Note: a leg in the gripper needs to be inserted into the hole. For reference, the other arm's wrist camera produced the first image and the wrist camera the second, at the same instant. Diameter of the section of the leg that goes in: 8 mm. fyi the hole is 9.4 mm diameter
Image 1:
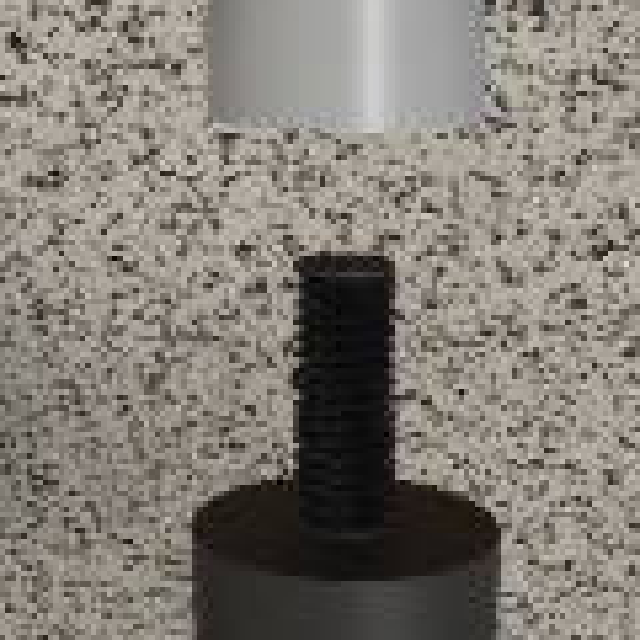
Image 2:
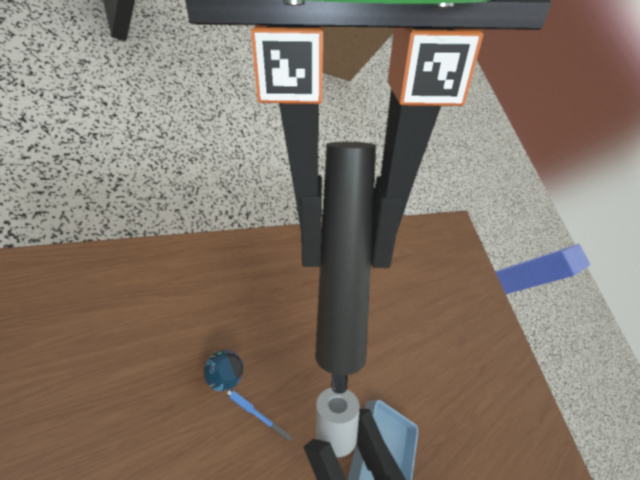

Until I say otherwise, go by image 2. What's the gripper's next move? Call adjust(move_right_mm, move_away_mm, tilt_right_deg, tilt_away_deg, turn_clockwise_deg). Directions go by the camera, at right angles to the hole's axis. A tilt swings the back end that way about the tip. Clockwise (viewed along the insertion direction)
adjust(-0.2, 0.1, 0, 0, 0)
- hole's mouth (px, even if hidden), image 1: (345, 114)
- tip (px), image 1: (344, 261)
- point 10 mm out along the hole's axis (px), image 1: (345, 246)
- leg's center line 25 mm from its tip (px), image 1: (345, 591)
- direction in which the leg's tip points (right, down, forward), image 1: [0.00, -1.00, 0.00]
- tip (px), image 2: (339, 387)
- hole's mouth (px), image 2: (337, 404)
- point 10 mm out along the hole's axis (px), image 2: (338, 389)
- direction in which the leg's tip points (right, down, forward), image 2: [-0.01, 0.92, 0.40]
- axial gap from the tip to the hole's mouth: 11.1 mm
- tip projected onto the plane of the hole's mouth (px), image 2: (338, 404)
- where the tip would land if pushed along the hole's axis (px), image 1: (344, 114)
